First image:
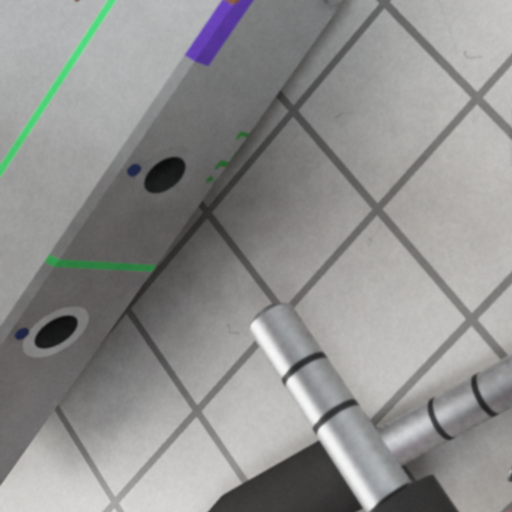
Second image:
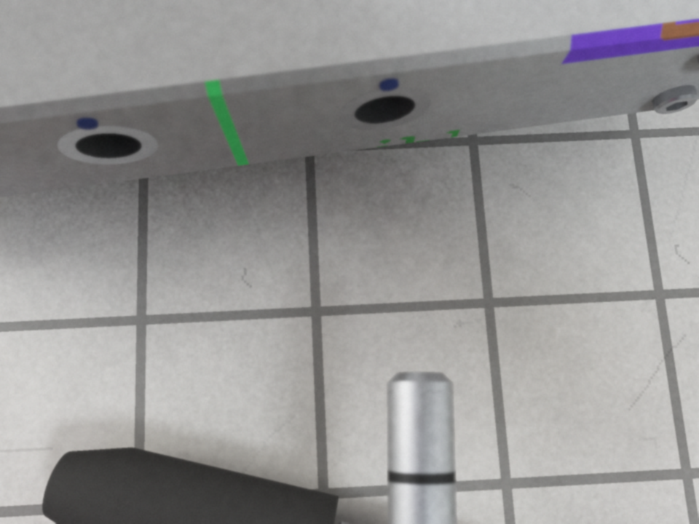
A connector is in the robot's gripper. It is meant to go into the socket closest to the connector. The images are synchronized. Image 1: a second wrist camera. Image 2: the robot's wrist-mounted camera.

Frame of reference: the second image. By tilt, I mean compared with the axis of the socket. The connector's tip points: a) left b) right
b
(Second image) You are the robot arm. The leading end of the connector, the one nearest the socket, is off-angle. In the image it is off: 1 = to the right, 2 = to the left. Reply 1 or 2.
1
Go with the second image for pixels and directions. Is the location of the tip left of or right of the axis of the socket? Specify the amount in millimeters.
1 mm left
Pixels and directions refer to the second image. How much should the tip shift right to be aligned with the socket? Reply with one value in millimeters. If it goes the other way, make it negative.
1
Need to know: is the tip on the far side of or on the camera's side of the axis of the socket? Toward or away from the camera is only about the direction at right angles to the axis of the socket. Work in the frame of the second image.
camera's side
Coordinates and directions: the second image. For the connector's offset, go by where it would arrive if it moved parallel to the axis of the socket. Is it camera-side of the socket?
Yes.
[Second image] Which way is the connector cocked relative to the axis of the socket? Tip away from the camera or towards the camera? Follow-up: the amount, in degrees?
2° away
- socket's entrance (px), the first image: (165, 175)
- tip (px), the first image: (267, 313)
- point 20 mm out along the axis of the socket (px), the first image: (246, 263)
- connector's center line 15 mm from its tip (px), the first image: (328, 405)
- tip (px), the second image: (419, 373)
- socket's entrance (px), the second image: (384, 109)
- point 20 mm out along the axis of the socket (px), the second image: (414, 286)
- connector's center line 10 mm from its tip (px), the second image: (421, 481)
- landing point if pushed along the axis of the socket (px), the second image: (374, 99)
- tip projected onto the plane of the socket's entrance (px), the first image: (145, 179)
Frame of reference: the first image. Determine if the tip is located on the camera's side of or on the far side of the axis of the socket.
camera's side
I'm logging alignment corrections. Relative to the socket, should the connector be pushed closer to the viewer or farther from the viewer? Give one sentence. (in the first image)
It should be pushed farther from the viewer.
